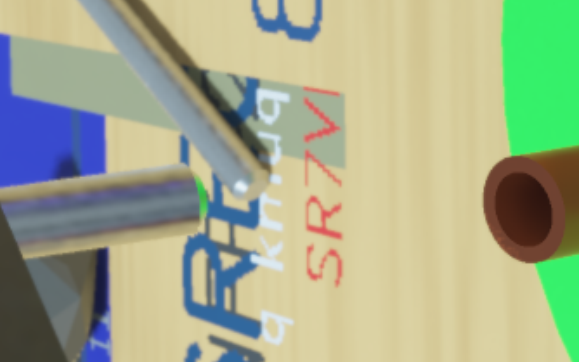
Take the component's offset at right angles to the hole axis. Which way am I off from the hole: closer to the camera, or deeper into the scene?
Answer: Deeper into the scene.
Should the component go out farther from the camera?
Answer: No
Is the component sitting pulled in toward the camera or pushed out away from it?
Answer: Pushed out away from the camera, 7.6 mm.
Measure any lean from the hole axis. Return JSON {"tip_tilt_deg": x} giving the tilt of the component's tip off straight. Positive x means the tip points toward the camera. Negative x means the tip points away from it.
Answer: {"tip_tilt_deg": 16}
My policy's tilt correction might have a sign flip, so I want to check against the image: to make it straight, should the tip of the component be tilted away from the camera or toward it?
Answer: The tip should be tilted away from the camera.
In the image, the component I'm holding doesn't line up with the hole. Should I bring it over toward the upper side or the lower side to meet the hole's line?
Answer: lower
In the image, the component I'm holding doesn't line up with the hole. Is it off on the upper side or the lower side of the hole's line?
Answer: upper
